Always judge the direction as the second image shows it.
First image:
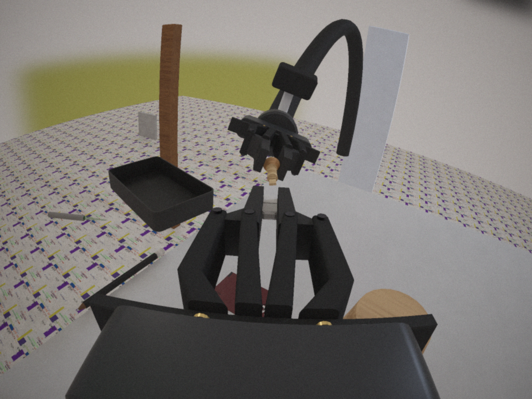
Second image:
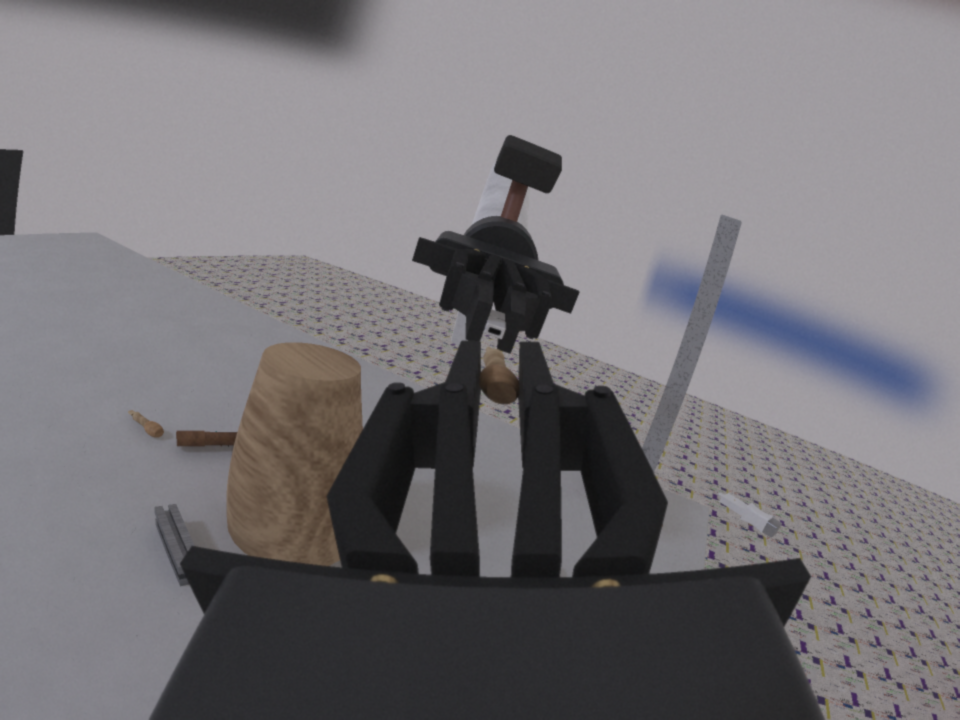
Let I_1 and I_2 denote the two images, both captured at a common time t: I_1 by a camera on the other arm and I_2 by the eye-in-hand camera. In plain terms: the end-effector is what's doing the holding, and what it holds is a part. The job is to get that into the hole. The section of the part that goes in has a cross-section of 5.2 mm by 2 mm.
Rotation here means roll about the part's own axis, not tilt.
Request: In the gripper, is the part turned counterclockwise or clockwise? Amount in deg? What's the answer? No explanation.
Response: 26 degrees clockwise
